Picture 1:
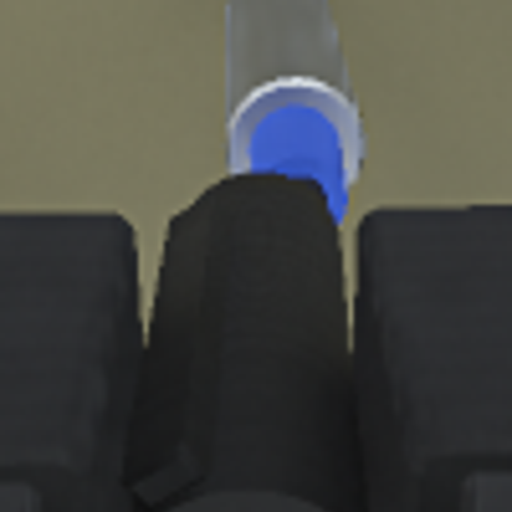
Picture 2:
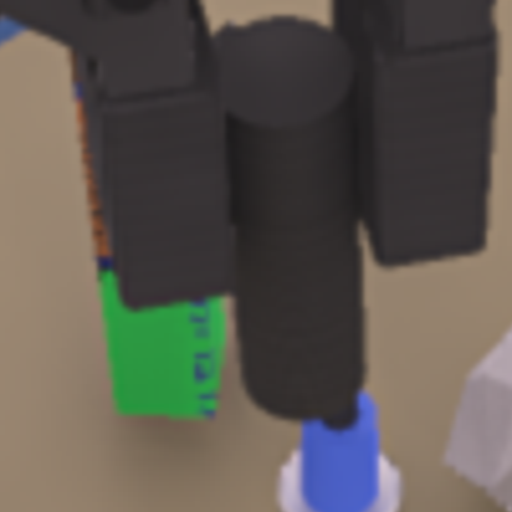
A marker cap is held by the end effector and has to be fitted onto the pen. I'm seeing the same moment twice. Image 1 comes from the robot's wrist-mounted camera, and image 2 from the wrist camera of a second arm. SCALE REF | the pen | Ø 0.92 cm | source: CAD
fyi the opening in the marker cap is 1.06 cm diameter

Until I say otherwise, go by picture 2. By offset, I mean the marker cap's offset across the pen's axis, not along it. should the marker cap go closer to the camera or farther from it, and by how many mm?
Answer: farther from the camera, 1.2 mm
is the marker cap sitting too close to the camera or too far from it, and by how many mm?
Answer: too close to the camera, 1.2 mm
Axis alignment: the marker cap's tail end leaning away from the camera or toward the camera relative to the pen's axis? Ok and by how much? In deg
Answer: toward, 1.0°
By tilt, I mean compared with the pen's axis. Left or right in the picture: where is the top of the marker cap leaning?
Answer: Left
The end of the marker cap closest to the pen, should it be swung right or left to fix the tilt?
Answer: It should be swung left.
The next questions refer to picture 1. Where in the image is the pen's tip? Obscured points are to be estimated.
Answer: (306, 239)
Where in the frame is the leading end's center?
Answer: (260, 247)
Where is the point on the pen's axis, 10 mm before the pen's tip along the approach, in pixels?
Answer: (312, 288)
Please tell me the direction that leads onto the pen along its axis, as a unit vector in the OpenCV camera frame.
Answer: [-0.05, -0.53, 0.85]
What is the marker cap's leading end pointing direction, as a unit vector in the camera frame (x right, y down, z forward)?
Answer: [-0.02, -0.54, 0.84]
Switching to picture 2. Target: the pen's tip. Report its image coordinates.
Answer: (338, 364)
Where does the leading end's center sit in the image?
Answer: (304, 371)
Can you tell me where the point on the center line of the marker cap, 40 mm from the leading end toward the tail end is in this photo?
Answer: (284, 120)
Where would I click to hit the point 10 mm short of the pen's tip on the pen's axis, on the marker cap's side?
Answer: (338, 305)
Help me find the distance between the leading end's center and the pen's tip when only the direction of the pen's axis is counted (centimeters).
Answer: 0.04 cm
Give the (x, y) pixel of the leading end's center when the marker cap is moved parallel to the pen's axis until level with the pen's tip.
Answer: (304, 373)
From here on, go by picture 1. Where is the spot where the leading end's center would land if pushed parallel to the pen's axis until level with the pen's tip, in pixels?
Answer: (260, 245)
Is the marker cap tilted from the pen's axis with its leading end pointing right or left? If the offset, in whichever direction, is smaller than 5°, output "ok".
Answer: ok
